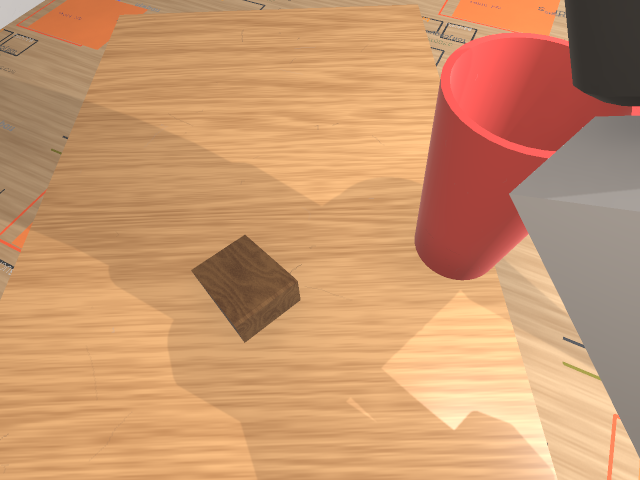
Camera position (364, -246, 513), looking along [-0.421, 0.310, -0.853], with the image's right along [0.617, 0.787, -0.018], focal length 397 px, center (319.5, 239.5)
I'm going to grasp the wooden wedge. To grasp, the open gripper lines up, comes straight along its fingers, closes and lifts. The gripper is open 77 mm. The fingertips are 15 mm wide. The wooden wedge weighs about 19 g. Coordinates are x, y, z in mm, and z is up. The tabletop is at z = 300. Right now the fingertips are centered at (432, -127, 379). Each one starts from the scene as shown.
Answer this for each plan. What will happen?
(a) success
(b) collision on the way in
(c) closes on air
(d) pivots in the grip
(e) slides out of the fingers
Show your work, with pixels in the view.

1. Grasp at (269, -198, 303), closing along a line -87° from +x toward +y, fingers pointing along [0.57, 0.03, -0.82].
Open fingertips: (236, 316) and (338, 237)
Their height above the table: 3 mm
Way in: a finger hits the wooden wedge at (208, 292).
Answer: b

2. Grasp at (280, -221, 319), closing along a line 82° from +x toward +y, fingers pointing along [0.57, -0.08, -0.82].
Open fingertips: (195, 336) and (327, 268)
Their height above the table: 19 mm
Way in: clear.
The fingers overlap it by 7 mm from their tips.
Width at the pads: 40 mm
Once gripped, the pads press on it about 5° from head-on.
Weight: about 19 g
Center of mass: (249, 288)
The pads can hold that.
Answer: a

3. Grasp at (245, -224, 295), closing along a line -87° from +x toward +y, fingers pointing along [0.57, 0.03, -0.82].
Open fingertips: (180, 317) and (284, 241)
Their height above the table: -5 mm
Way in: a finger hits the table at (271, 223).
Answer: b

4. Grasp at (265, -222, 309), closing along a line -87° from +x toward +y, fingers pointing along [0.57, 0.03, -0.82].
Open fingertips: (191, 333) and (303, 250)
Their height above the table: 9 mm
Way in: clear.
The fingers overlap it by 10 mm from their tips.
Width at the pads: 38 mm
Once gripped, the pads press on it head-on.
Weight: about 19 g
Center of mass: (249, 288)
The pads can hold that.
Answer: a

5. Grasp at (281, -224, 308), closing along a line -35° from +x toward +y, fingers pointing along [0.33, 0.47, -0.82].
Open fingertips: (264, 252) and (263, 387)
Their height above the table: 8 mm
Way in: a finger hits the wooden wedge at (247, 252).
Answer: b
